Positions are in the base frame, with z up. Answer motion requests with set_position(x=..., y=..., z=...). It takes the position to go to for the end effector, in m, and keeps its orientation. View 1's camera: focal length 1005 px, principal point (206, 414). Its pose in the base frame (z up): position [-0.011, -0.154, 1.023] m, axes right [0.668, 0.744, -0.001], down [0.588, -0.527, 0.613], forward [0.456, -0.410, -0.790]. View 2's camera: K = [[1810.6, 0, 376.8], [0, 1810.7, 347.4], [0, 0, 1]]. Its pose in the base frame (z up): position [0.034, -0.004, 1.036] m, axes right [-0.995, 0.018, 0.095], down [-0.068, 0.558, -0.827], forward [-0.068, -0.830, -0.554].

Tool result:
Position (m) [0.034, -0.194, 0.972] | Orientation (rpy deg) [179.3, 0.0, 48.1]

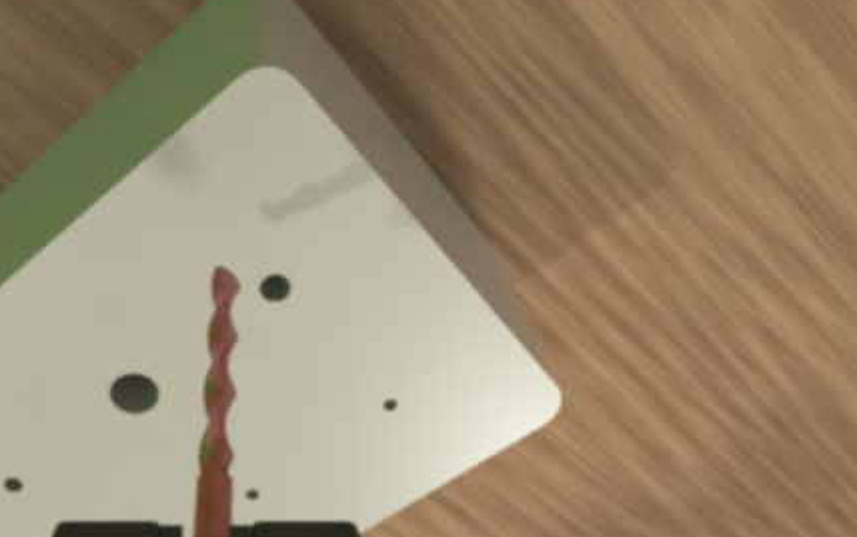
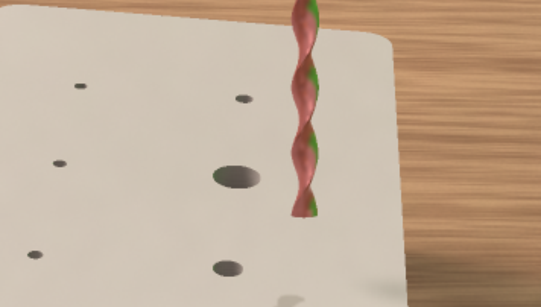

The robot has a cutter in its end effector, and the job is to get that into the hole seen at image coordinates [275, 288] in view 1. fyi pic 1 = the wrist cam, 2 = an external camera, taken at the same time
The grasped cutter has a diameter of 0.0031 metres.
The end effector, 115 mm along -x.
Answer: set_position(x=-0.081, y=-0.194, z=0.972)
